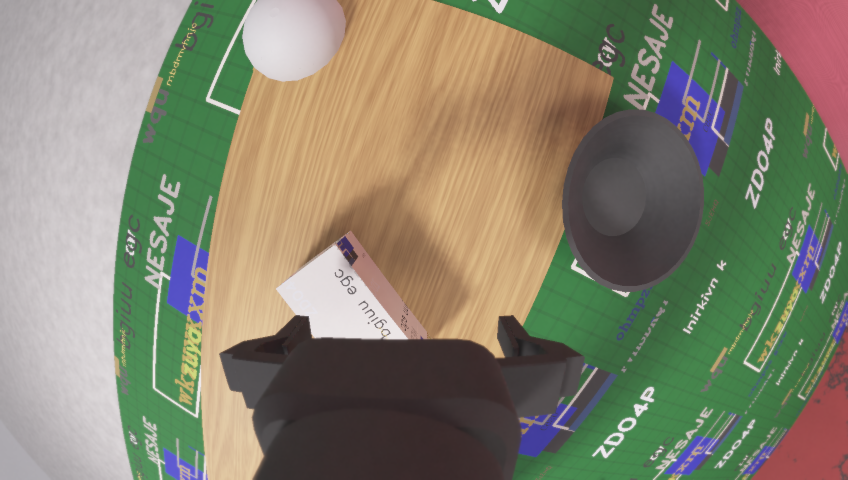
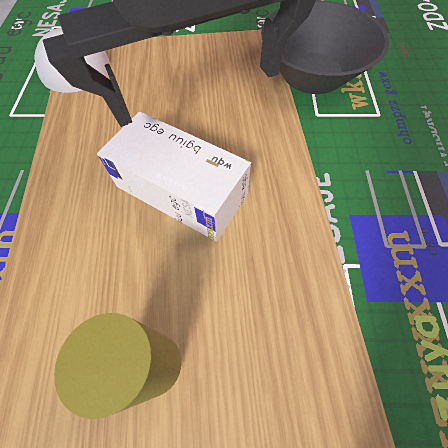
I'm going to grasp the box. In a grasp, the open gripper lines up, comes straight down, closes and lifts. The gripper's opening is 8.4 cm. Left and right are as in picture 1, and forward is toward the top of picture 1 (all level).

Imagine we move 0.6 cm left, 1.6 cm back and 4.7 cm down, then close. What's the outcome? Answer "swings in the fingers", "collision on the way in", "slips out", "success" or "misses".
collision on the way in

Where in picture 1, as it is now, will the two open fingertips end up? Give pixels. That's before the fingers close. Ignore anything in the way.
(327, 316) and (469, 316)
